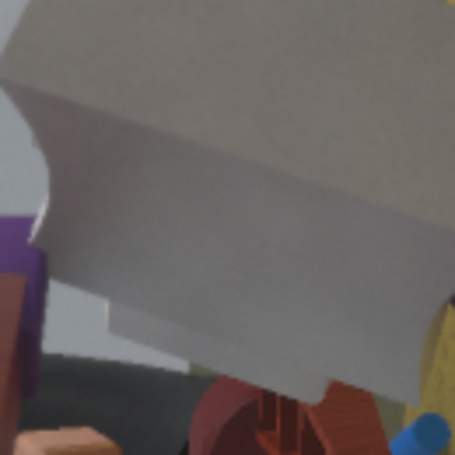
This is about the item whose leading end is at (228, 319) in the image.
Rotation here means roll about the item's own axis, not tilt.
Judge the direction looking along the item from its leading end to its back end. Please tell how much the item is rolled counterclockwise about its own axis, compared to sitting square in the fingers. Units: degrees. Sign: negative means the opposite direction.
+20
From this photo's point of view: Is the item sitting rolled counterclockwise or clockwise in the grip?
clockwise
